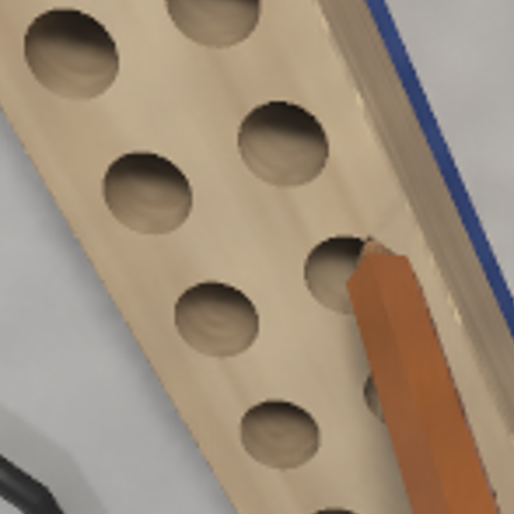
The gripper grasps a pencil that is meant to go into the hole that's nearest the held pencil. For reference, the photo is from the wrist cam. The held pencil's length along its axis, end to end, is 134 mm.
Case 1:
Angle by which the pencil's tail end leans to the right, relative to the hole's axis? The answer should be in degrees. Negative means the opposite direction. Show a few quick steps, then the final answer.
Leading end at (369, 239)
50 mm back along its center line: (434, 443)
If it were straight, that would be at (336, 454)
The difference has a component of 95.4 px to the right
At about 9.19 px/mm, that's 95.4 / 9.19 = 10.4 mm
Its tail end leans asin(10.4 / 50) = 12° that way, so its leading end points to the left
So: 12

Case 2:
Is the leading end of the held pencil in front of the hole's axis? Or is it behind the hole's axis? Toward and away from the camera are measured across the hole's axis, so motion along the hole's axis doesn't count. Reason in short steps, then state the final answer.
Leading end at (369, 239), hole at (347, 275)
Gap along the axis ≈ 0.3 mm
Pushed straight in, it lands at (369, 238)
Its miss has a component of 41.0 px toward the viewer
Scale that way ≈ 7.04 px/mm
Offset = 41.0 / 7.04 = 5.8 mm
So: In front

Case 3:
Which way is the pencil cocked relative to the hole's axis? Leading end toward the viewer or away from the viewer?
Away

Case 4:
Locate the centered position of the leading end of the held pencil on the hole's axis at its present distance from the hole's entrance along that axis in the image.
(347, 276)
